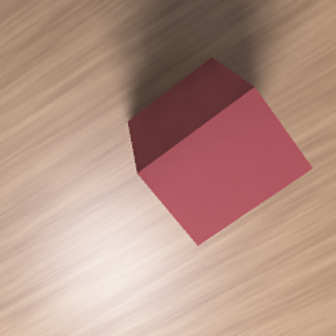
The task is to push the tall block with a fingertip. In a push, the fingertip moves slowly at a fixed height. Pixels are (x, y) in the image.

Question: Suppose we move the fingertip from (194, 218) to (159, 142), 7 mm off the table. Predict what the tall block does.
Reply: It slides, and turns clockwise by about 40° (seen from above).
